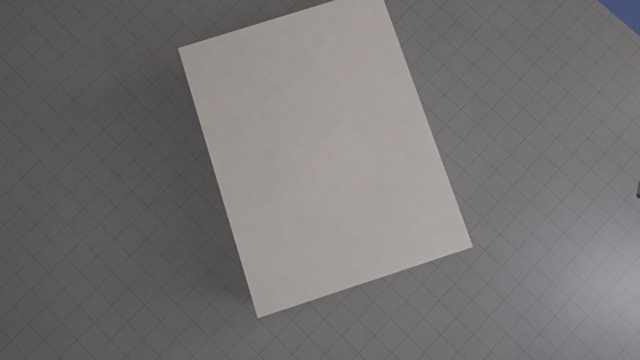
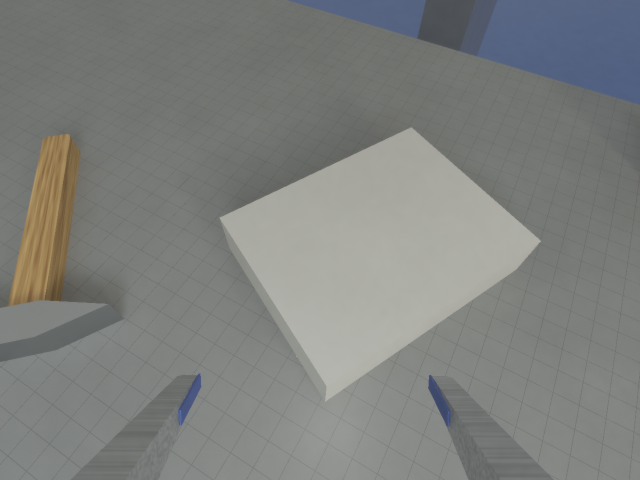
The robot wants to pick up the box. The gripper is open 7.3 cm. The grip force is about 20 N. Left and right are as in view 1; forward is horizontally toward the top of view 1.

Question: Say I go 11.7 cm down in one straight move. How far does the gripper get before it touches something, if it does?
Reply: All the way
